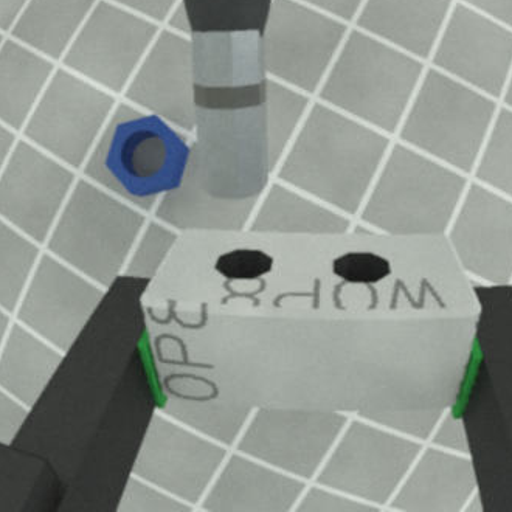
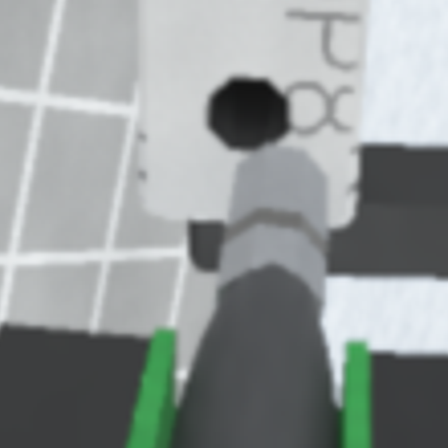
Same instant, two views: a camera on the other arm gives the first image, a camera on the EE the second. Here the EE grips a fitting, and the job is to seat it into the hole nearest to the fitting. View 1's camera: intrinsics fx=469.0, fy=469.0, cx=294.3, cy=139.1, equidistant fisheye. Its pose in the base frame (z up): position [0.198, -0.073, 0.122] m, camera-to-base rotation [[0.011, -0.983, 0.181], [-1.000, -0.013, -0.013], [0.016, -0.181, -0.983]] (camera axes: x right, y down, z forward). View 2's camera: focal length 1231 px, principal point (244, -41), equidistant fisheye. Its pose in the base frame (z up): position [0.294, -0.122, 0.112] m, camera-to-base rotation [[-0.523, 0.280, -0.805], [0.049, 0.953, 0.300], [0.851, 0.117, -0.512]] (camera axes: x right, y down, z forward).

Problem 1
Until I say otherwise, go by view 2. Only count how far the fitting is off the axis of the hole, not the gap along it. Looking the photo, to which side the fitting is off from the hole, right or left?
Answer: Right

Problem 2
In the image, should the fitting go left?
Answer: Yes

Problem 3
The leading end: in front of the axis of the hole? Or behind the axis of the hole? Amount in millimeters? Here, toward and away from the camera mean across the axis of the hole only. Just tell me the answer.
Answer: 0.5 mm in front

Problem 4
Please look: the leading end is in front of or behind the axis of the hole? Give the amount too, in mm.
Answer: 0.5 mm in front

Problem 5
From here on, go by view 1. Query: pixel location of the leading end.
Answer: (234, 186)

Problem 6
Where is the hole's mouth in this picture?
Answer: (244, 263)

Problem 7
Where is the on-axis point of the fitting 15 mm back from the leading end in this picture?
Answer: (229, 81)

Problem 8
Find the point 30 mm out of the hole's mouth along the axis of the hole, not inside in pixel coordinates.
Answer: (234, 78)

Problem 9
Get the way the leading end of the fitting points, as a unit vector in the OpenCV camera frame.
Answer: [0.01, 0.96, 0.29]

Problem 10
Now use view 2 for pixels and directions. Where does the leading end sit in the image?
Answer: (279, 184)

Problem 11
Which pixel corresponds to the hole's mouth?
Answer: (248, 114)

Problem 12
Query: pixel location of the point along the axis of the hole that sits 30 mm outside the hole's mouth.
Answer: (225, 266)

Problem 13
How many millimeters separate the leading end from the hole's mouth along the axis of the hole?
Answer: 15.3 mm

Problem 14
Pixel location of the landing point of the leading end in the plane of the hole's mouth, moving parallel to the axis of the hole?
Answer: (286, 115)

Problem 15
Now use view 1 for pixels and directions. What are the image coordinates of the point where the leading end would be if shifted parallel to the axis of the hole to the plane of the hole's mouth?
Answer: (241, 277)

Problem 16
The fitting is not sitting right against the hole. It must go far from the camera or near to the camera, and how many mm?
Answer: Far from the camera, by 4.0 mm.

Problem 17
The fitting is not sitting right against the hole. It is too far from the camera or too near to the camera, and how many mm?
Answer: Too near to the camera, by 4.0 mm.
